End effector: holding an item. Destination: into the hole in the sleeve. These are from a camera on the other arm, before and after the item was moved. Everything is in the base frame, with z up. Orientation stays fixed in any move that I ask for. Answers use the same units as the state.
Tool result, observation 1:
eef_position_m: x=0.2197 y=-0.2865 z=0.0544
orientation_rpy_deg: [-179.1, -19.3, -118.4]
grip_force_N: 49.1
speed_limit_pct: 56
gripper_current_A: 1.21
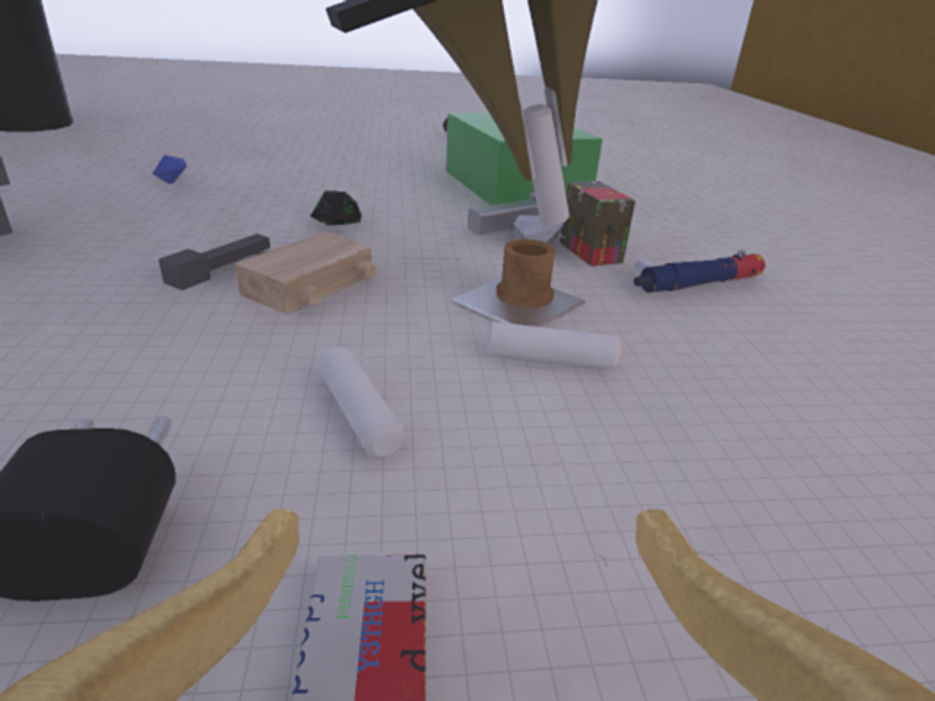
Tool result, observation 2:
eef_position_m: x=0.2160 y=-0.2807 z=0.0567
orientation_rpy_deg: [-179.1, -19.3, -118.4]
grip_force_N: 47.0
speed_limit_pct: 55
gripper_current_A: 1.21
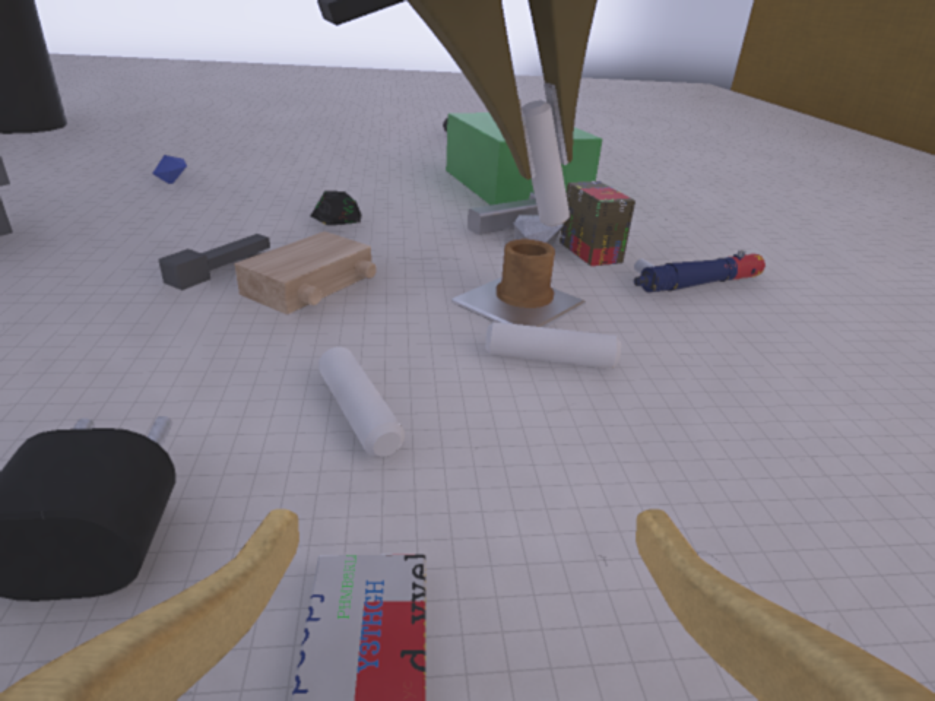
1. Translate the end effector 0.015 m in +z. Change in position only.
x=0.0000 y=0.0000 z=0.0150

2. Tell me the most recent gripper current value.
1.21 A
